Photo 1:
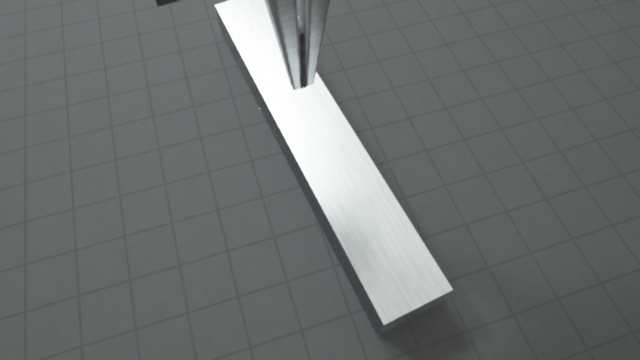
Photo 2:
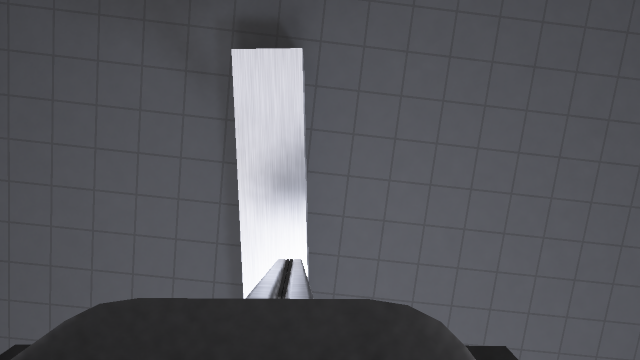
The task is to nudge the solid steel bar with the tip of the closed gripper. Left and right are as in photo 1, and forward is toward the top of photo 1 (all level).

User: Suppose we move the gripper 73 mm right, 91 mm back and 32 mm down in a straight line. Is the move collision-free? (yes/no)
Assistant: yes
